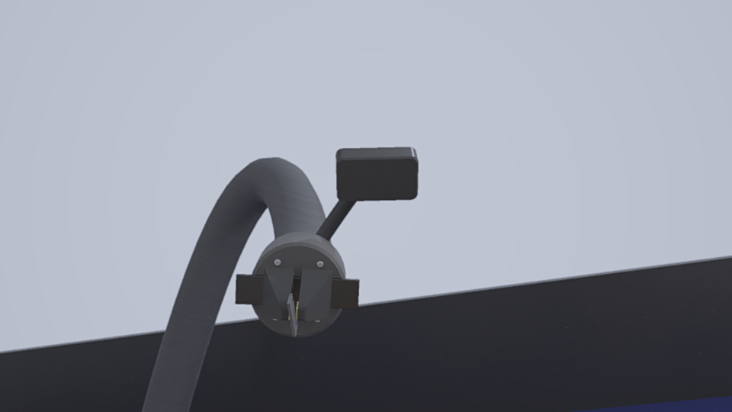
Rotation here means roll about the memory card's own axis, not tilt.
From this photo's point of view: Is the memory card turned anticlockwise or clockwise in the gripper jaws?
Anticlockwise

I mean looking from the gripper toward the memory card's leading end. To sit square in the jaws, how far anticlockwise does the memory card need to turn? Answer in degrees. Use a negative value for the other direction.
12
